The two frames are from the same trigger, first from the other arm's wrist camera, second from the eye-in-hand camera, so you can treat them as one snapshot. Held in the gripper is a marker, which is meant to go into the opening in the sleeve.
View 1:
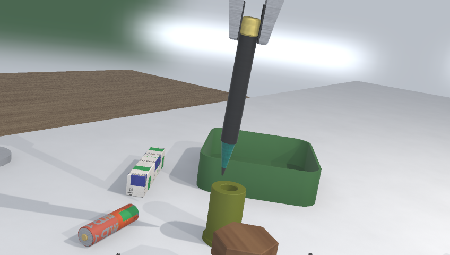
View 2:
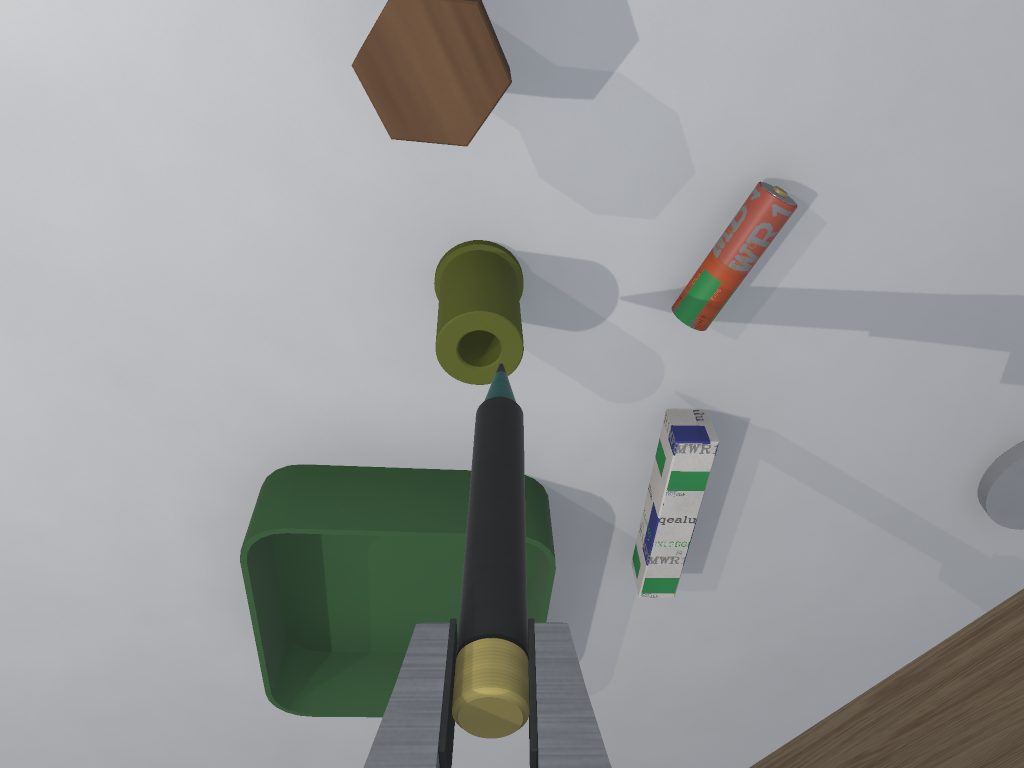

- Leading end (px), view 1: (222, 175)
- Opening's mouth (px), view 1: (228, 187)
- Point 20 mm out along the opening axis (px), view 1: (232, 161)
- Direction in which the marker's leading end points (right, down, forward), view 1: [-0.17, 0.93, 0.33]
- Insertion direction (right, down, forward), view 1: [-0.13, 0.96, 0.24]
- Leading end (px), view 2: (501, 365)
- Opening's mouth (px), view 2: (479, 350)
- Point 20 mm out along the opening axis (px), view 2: (480, 390)
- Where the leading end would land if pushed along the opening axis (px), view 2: (500, 347)
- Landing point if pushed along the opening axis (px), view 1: (220, 186)
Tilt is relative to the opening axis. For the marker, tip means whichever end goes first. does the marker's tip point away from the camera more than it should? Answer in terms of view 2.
yes
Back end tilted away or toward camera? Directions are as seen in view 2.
toward
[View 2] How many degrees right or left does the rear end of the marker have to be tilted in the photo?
2.4° right.
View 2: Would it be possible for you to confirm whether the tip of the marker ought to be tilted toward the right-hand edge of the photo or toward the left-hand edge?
It ought to be tilted toward the left-hand edge.
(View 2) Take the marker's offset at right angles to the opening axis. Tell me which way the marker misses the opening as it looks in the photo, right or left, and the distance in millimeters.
Right, 6.1 millimeters
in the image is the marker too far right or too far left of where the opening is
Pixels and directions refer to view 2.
too far right
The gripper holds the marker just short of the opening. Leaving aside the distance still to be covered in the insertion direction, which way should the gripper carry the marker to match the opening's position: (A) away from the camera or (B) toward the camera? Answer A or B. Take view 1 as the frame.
A
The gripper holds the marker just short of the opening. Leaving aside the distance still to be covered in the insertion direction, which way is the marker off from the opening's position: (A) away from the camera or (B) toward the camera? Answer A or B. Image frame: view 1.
B
